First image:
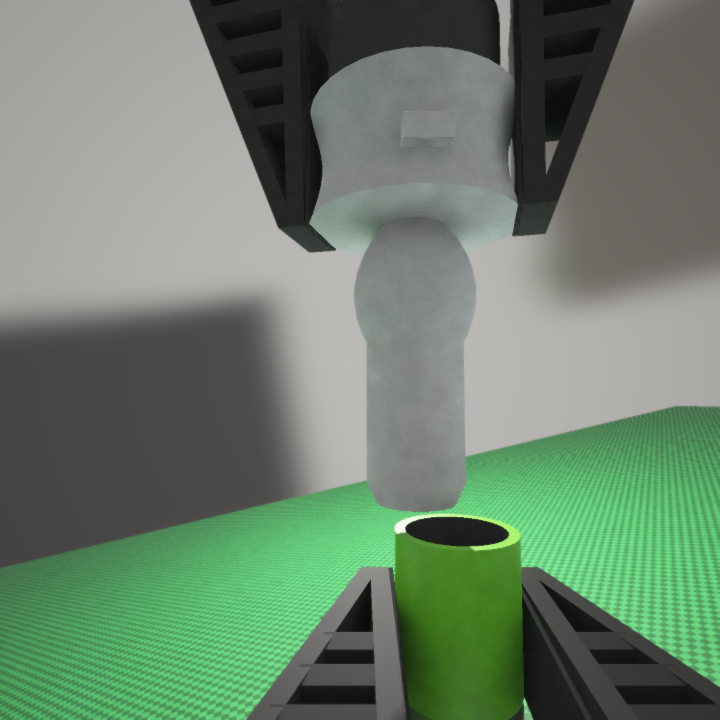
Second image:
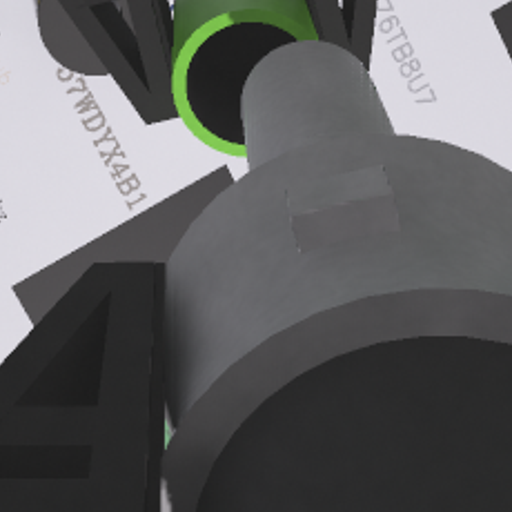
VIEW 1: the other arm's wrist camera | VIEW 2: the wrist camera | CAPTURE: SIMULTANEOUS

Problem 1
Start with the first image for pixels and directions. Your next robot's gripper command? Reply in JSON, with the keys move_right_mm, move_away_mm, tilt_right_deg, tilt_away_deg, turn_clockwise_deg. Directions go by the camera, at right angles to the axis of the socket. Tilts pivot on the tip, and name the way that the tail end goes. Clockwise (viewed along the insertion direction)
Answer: {"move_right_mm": 5.2, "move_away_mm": 0.1, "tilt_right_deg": 0, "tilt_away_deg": 0, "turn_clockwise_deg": 0}
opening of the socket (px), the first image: (455, 529)
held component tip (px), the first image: (415, 501)
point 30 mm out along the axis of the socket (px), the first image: (452, 303)
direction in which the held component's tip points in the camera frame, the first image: [0.00, 1.00, -0.07]
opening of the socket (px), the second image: (250, 84)
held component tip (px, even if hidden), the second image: (305, 93)
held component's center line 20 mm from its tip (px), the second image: (335, 201)
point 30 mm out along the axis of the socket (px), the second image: (278, 257)
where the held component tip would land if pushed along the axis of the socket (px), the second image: (301, 78)
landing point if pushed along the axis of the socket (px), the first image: (416, 528)
